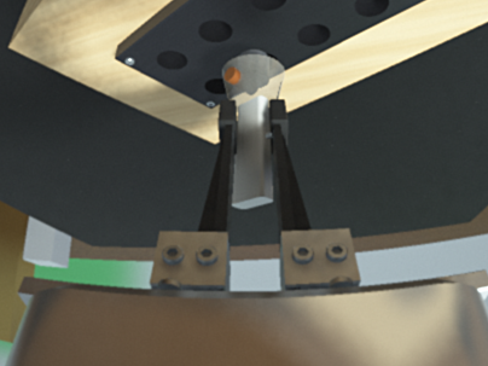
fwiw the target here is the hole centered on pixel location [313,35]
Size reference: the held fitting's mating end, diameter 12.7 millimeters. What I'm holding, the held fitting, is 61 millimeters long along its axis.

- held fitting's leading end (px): (253, 58)
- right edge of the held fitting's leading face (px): (268, 57)
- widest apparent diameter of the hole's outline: 34 px
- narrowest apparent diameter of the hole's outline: 22 px
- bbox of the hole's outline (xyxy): [296, 24, 330, 45]
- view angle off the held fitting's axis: 52°
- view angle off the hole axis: 50°
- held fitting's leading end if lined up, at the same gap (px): (316, 56)
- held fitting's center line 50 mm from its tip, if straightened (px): (255, 173)
